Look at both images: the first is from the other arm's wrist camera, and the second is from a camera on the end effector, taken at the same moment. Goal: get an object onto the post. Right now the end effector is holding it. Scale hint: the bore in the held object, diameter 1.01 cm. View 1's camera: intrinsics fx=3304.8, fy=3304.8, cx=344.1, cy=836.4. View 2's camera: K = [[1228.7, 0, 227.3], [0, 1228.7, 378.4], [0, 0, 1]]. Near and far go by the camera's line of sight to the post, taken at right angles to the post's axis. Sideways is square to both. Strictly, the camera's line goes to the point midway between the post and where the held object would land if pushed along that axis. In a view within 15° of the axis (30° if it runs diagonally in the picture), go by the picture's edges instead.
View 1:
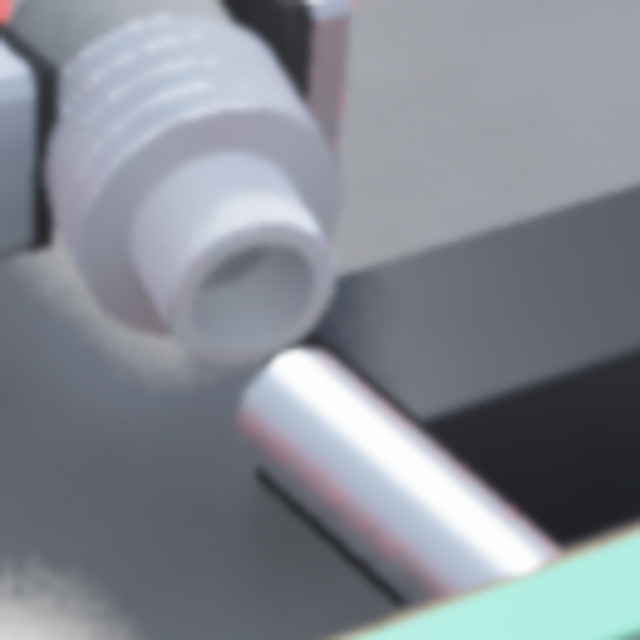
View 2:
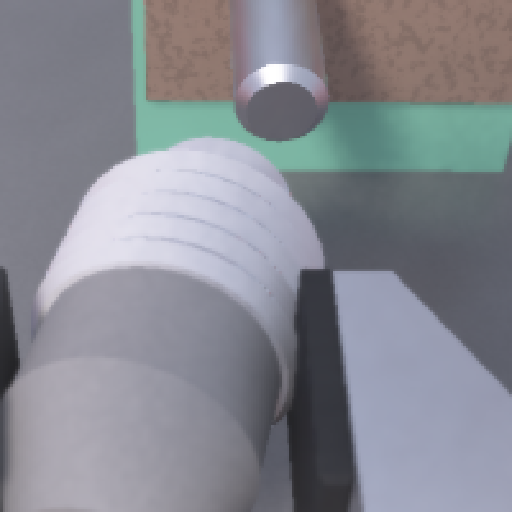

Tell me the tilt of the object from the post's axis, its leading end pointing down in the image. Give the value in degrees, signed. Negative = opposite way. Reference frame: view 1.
+14

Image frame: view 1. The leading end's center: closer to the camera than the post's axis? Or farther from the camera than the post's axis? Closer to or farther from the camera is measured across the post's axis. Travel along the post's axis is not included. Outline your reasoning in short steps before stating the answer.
View 1: leading end at (253, 296), post at (280, 399)
View 2: leading end at (219, 201), post at (281, 111)
Let g be the gap along the axis, d the offset away from view 1's camera, and s the offset downward in view 1
s ≈ -4.5 mm
In view 1 it looks 6.7 mm out along the axis: 0.75 g - 0.67 d - 0.01 s = 6.7
In view 2 it looks 7.4 mm out along the axis: 0.61 g + 0.51 d + 0.61 s = 7.4
Solving: g = 12.9 mm, d = 4.5 mm
Answer: farther

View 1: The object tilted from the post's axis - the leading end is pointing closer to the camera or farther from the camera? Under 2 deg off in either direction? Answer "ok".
closer
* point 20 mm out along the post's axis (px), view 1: (133, 271)
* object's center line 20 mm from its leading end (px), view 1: (165, 144)
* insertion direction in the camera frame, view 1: [0.58, 0.57, -0.59]
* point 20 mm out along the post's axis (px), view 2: (293, 253)
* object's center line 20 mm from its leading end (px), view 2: (168, 342)
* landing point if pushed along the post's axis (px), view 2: (216, 113)
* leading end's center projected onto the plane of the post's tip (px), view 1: (351, 379)
